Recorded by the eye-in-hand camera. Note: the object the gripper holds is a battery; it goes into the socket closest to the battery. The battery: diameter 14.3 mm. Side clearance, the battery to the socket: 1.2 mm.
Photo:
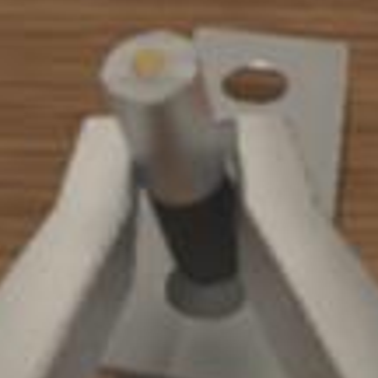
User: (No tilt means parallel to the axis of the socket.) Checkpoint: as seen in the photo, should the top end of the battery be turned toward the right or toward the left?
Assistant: right

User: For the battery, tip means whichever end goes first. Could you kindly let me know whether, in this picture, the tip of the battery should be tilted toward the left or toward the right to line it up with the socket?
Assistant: The tip should be tilted toward the left.

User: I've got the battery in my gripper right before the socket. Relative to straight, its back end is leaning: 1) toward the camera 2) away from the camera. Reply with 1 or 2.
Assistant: 1

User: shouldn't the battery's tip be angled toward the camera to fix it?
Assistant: yes
